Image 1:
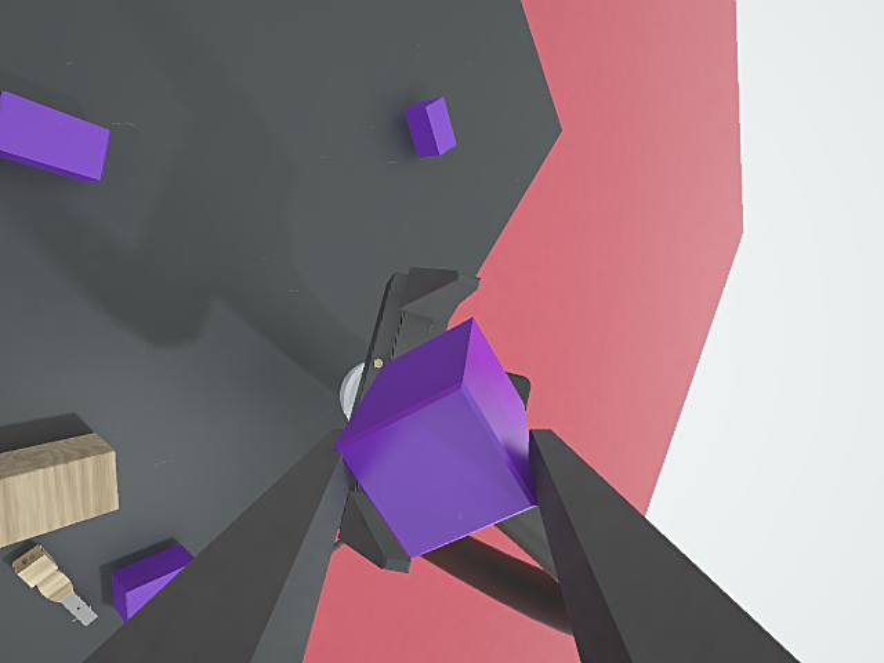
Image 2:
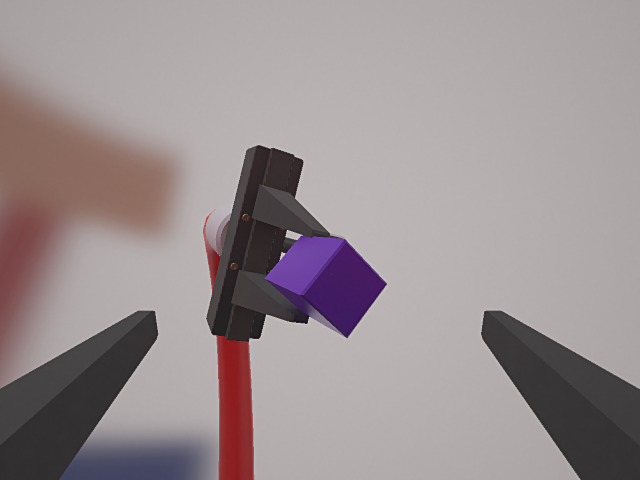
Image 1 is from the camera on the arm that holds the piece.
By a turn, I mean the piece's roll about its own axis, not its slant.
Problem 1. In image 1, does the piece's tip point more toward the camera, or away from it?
Away
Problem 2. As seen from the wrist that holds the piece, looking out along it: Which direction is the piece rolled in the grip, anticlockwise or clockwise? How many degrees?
Anticlockwise, 30°
